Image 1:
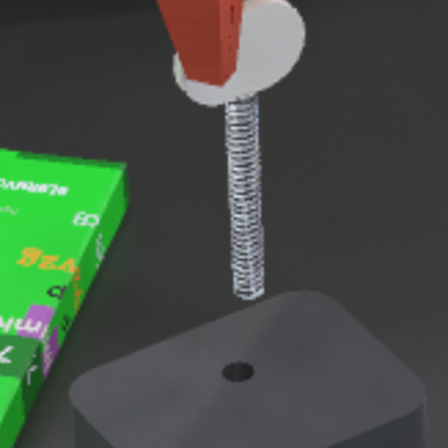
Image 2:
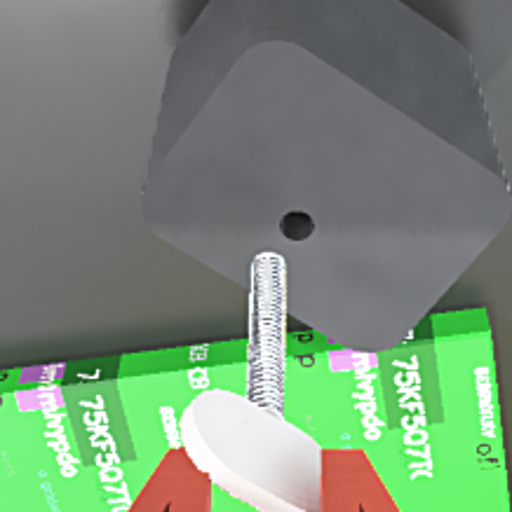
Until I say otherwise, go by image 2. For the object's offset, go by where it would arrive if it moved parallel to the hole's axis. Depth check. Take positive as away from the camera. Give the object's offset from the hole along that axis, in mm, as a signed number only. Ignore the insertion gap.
-0.6
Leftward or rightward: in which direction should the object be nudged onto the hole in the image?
Rightward
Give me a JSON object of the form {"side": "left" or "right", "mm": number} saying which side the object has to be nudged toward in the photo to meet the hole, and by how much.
{"side": "right", "mm": 3.3}
